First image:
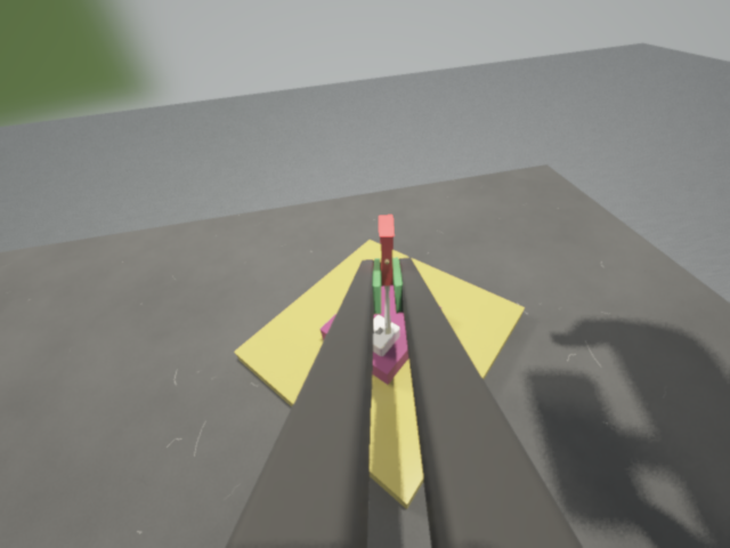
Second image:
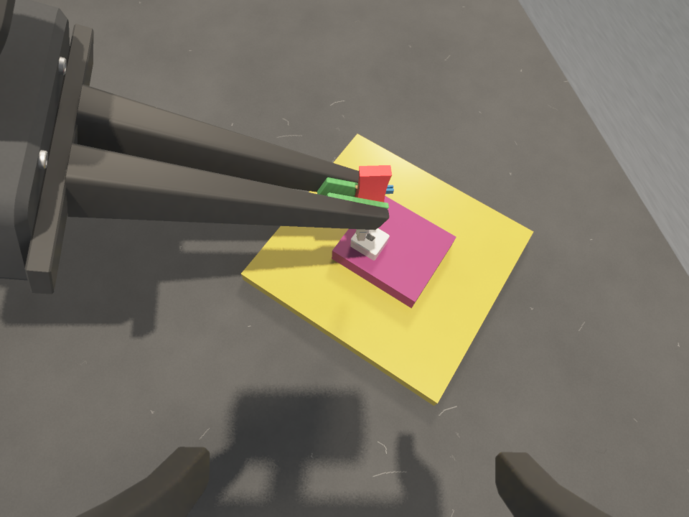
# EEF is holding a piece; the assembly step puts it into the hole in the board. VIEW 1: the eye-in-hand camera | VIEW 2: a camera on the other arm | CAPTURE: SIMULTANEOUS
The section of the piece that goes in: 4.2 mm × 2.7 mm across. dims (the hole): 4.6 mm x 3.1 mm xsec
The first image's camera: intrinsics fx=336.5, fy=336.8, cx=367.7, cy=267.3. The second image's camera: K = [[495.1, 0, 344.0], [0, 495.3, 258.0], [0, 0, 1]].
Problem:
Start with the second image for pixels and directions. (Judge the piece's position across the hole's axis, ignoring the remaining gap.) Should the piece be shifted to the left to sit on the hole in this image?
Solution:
No
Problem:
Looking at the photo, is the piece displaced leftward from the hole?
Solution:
Yes
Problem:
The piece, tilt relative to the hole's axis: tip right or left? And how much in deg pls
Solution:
1.0° left
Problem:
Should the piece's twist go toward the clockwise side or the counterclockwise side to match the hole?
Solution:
clockwise
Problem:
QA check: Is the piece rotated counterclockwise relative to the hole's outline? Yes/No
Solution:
Yes
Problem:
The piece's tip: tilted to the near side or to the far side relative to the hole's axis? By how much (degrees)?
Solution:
1.2° to the far side
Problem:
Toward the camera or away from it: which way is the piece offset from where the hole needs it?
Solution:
Toward
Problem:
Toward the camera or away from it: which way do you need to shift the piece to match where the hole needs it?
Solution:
Away
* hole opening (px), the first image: (379, 330)
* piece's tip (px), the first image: (387, 331)
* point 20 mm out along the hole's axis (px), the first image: (377, 302)
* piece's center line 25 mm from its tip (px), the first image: (387, 291)
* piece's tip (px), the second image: (361, 238)
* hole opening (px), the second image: (370, 237)
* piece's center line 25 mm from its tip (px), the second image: (366, 212)
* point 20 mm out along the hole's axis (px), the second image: (374, 216)
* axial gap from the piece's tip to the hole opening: 6.8 mm
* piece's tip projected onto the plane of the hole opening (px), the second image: (359, 245)
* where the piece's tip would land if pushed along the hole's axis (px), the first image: (388, 340)
